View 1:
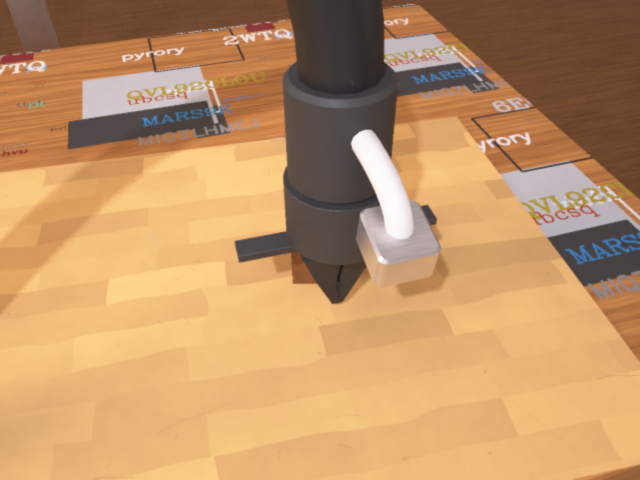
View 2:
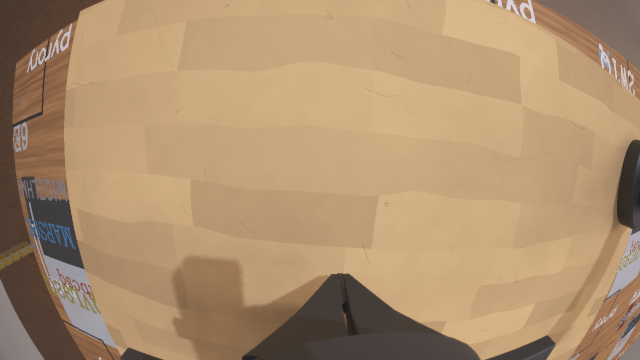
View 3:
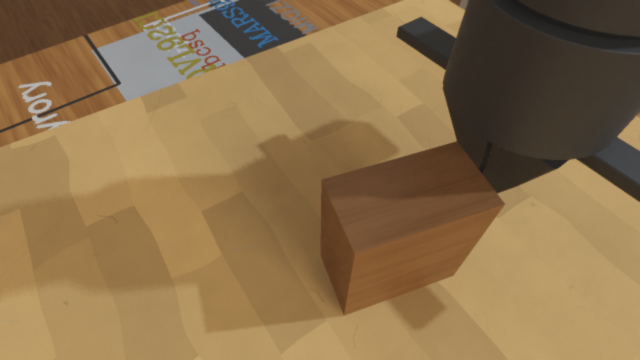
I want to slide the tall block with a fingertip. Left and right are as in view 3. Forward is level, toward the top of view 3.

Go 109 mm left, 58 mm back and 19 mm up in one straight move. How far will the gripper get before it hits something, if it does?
About 15 mm
